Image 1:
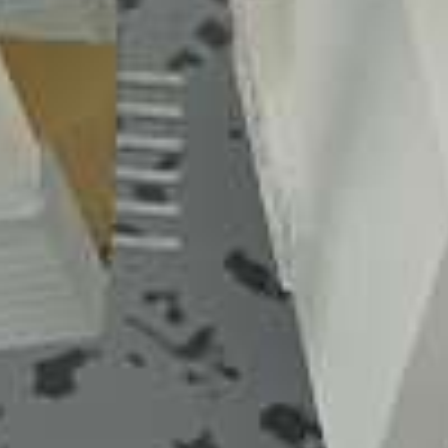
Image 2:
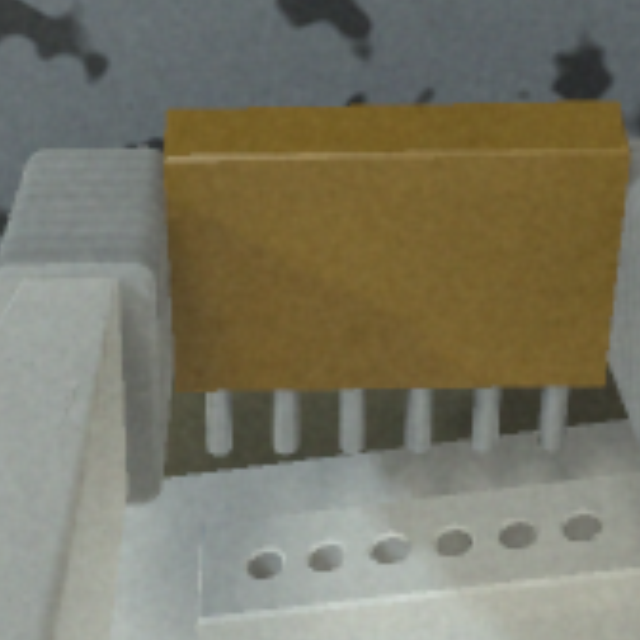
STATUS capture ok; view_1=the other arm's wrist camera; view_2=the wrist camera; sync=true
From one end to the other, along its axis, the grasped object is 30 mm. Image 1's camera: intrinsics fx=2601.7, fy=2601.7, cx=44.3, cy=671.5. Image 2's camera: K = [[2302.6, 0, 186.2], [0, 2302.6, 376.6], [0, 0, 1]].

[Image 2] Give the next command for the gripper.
Swing the grasped object's back end 11° left, pivoting on its leading end. Turn it 2° clockwise, as seen from its back end. Shift the grasped object 0.9 mm right and 1.2 mm to the near side. Then slide it straight in.
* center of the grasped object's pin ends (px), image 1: (180, 163)
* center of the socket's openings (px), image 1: (261, 143)
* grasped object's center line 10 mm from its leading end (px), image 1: (99, 157)
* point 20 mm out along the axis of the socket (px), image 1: (102, 158)
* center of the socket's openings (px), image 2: (421, 544)
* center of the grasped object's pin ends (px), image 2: (384, 444)
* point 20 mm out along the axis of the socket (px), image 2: (377, 357)
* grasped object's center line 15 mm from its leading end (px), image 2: (389, 293)
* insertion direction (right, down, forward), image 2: [0.23, 0.74, 0.64]
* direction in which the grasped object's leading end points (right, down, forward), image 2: [0.04, 0.75, 0.66]
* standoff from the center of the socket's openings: 10.3 mm
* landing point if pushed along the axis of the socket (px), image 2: (407, 536)
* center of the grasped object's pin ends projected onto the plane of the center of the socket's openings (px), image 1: (261, 155)

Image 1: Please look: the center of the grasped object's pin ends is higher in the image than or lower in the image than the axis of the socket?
lower
